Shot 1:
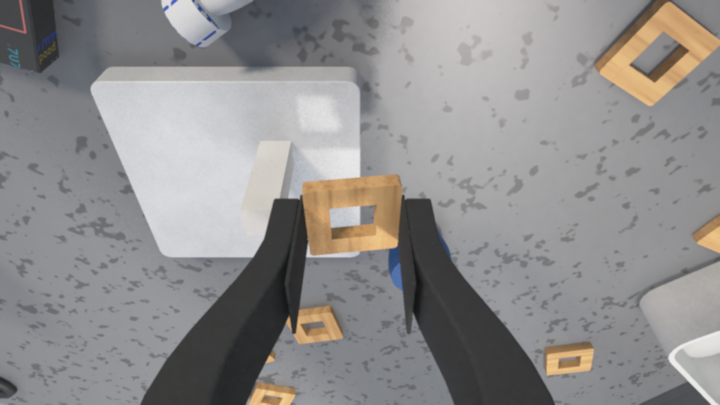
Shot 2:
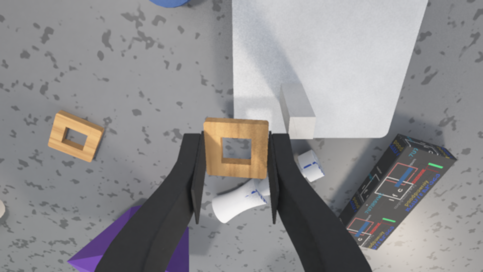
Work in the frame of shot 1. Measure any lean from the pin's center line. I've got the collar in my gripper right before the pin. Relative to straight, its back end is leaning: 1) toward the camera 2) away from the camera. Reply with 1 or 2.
2

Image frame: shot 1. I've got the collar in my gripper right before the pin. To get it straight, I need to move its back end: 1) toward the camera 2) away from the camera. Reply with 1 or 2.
1

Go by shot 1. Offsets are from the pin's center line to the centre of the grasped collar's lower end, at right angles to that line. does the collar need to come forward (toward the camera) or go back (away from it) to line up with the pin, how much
back, 12.2 mm

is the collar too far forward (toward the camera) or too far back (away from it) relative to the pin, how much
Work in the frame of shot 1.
too far forward, 12.2 mm

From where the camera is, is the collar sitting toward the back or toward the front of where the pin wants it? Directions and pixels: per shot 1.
front

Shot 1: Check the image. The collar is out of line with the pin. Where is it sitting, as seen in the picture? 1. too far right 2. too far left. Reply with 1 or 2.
1

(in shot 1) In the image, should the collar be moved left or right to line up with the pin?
Left

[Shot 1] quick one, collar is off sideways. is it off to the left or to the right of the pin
to the right

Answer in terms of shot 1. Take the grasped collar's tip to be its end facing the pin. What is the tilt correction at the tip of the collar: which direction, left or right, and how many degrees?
Right, 7°

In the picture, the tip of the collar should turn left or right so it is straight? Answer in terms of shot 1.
right
